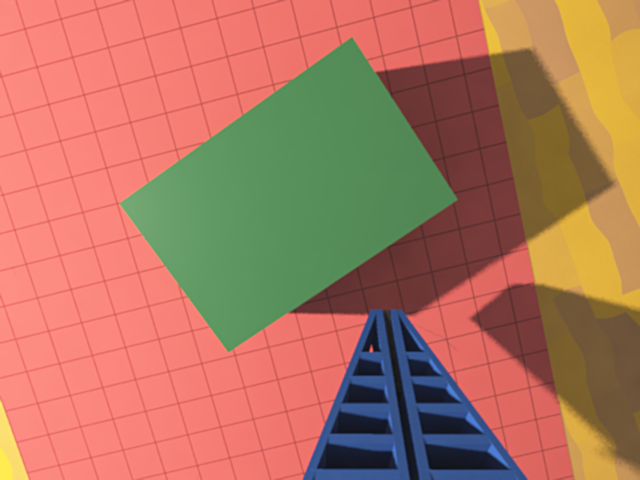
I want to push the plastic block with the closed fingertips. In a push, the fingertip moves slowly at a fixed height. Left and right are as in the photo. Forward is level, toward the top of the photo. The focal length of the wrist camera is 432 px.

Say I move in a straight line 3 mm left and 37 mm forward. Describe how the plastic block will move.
It slides, and turns counterclockwise by about 20° (seen from above).
